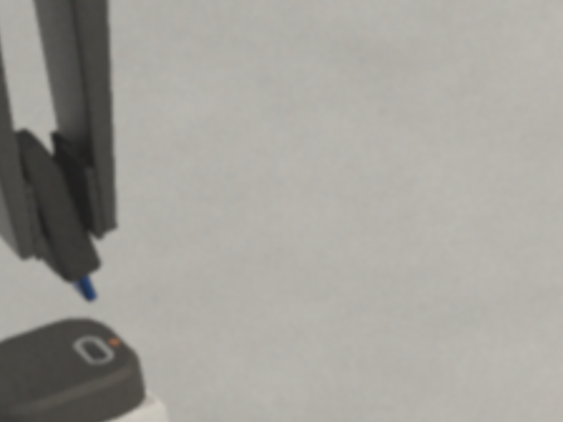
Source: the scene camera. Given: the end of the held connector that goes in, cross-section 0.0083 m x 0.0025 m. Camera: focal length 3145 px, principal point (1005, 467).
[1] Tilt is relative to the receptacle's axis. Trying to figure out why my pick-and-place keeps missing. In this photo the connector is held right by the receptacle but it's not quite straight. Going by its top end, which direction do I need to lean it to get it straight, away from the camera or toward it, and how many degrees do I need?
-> Away from the camera, 3°
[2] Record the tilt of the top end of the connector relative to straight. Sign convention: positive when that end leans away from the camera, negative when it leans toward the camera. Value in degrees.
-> -3°
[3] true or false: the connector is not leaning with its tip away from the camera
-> false
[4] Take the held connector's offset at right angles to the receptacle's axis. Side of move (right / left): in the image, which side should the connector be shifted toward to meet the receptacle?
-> Left
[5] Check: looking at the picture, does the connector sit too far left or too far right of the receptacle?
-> Too far right
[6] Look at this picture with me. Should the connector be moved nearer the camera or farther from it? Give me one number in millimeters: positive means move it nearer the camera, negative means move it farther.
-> +6 mm
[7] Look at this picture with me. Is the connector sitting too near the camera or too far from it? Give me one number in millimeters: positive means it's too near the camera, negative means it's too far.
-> -6 mm
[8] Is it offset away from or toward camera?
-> Away
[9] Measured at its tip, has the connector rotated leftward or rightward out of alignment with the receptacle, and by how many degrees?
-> Rightward, 9°
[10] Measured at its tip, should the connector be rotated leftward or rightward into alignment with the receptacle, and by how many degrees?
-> Leftward, 9°
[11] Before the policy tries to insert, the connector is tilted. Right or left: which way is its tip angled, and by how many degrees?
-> Right, 9 degrees
